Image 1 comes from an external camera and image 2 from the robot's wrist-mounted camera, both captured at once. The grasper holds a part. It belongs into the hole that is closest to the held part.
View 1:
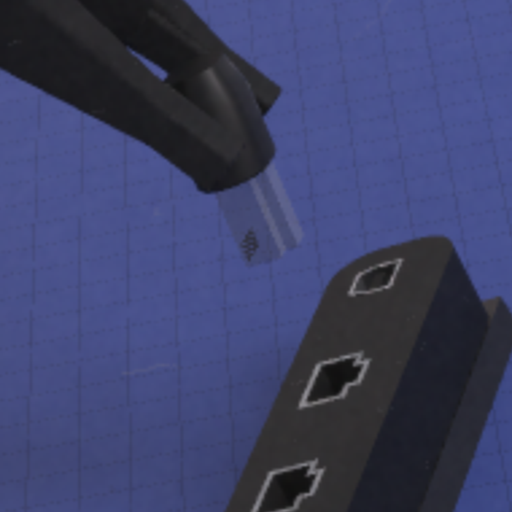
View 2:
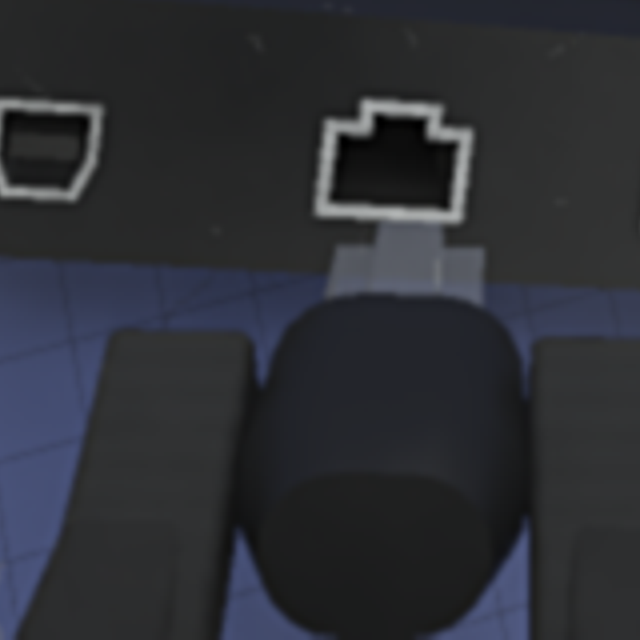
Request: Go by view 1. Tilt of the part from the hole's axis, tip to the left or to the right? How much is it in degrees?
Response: left, 4 degrees
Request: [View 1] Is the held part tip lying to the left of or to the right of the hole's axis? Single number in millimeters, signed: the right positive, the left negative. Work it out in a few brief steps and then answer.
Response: Tip at (272, 250), hole at (330, 380)
Gap along the axis ≈ 26.5 mm
Pushed straight in, it lands at (337, 375)
Its miss has a component of 8.0 px to the right
Scale that way ≈ 5.78 px/mm
Offset = 8.0 / 5.78 = 1.4 mm
Final answer: 1.4
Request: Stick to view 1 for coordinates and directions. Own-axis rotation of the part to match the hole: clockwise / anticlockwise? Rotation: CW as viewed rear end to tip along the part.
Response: clockwise
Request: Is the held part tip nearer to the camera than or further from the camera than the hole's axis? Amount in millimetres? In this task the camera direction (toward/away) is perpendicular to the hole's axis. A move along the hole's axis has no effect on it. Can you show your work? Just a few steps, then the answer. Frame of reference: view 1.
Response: View 1: tip at (272, 250), hole at (330, 380)
View 2: tip at (409, 286), hole at (394, 172)
Let g be the gap along the axis, d the offset away from view 1's camera, and s the offset to the right in view 1
s ≈ 1.4 mm
In view 1 it looks 24.1 mm out along the axis: 0.9 g + 0.43 d = 24.1
In view 2 it looks -0.6 mm across the axis (right is positive): -0.99 d - 0.17 s = -0.6
Solving: g = 26.6 mm, d = 0.4 mm
Final answer: further, 0.4 mm
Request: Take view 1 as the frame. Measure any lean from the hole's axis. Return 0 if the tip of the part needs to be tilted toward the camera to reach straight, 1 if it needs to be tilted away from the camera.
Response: 1
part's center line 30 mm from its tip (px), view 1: (203, 92)
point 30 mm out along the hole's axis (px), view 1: (256, 238)
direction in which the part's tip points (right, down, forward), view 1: [0.36, 0.88, 0.30]
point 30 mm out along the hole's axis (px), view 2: (424, 320)
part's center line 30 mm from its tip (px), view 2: (380, 508)
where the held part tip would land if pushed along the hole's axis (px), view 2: (385, 160)
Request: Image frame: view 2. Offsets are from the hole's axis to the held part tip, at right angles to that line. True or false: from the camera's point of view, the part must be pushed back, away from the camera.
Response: True
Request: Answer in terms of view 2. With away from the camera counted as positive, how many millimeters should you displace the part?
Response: 1.3 mm
